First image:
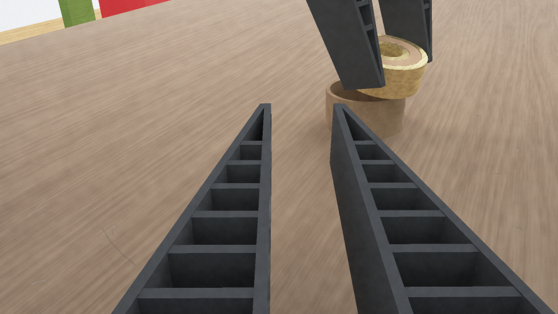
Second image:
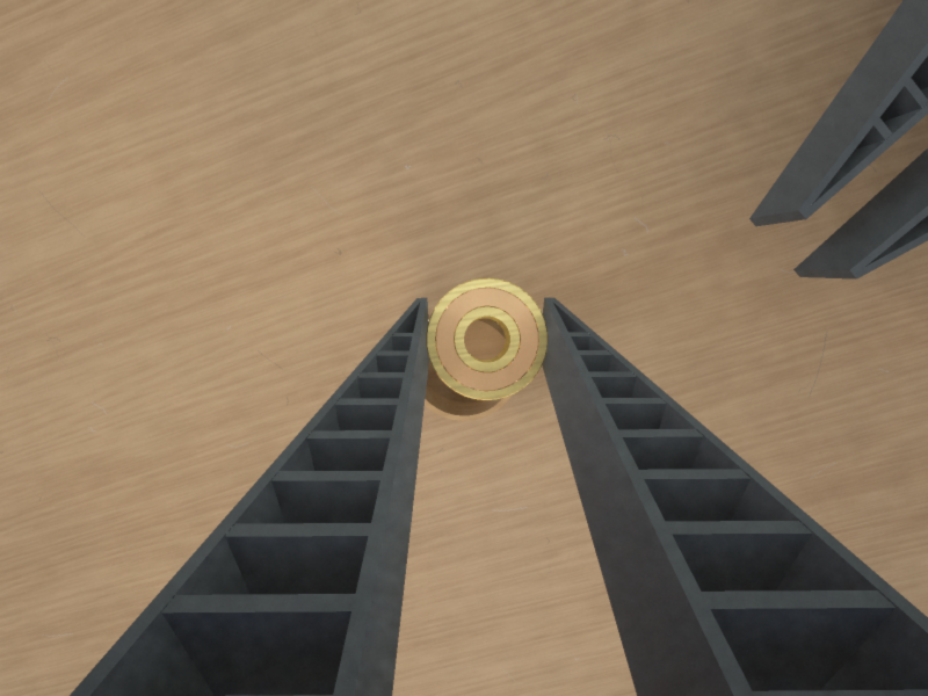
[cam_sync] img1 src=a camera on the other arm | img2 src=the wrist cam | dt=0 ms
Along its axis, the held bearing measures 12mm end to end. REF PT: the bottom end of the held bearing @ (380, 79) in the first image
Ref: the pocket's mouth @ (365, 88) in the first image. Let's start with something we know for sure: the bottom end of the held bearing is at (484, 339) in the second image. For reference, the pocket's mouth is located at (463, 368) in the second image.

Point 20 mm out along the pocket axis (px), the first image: (368, 40)
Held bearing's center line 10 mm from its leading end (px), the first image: (386, 54)
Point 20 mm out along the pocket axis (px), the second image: (460, 391)
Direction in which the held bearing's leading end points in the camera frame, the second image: [-0.01, -0.02, 1.00]
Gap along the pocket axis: 7.9 mm
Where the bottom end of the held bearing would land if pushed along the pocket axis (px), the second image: (483, 333)
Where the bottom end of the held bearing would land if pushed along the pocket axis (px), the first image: (379, 98)
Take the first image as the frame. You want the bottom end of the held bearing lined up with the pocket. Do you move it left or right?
Left
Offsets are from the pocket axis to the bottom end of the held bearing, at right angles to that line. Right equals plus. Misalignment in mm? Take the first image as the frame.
5.5 mm
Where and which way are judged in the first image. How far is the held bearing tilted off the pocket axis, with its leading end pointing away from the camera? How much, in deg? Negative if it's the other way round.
8
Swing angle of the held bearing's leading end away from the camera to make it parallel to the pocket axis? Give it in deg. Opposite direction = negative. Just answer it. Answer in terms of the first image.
-8
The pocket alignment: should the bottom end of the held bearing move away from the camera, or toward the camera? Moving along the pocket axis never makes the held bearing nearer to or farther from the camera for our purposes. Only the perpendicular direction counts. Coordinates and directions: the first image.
Away
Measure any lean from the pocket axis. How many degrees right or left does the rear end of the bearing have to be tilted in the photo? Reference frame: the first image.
9° left.
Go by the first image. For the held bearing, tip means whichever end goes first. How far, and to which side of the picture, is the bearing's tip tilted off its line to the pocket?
9° to the left
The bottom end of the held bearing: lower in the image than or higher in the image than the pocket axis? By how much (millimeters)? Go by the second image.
10.4 mm higher
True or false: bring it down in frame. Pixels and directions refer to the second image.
True
